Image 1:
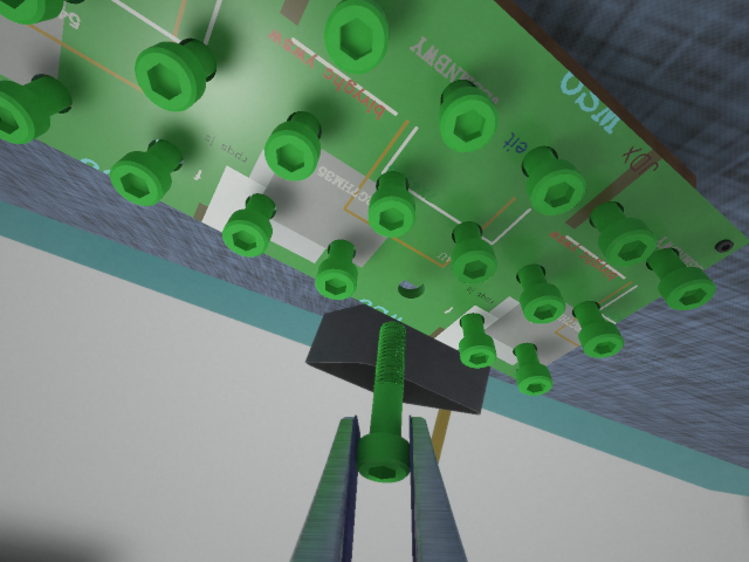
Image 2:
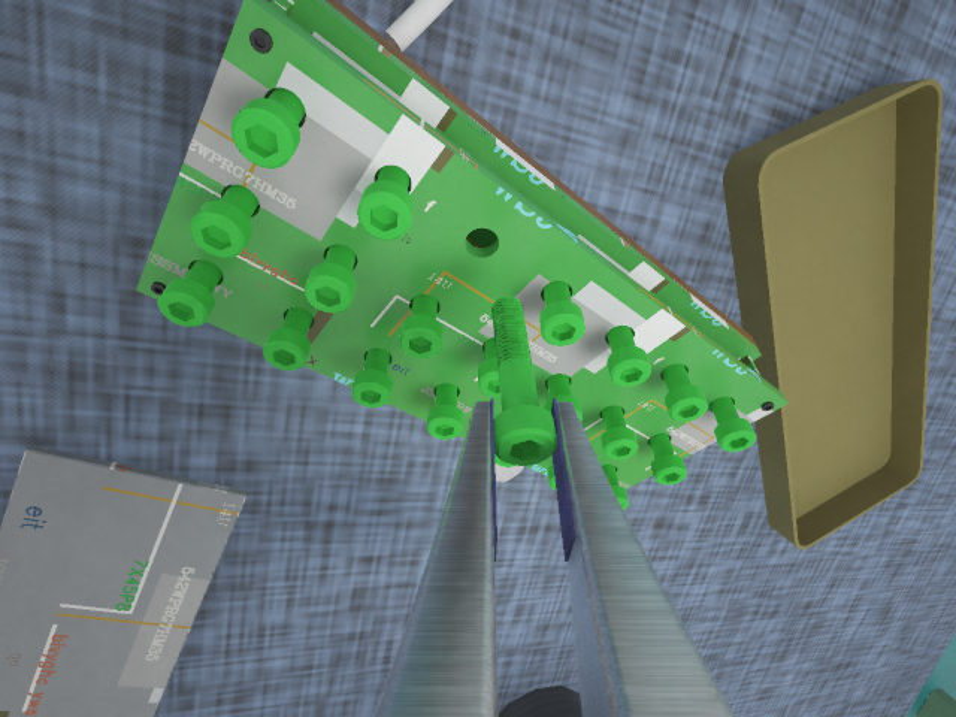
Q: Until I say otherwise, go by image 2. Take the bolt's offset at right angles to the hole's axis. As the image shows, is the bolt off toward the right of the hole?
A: Yes

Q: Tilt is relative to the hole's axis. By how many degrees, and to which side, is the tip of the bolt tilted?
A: 2.8° to the left

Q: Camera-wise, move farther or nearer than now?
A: Nearer

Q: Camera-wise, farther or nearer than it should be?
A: Farther

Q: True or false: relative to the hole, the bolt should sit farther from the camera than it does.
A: False
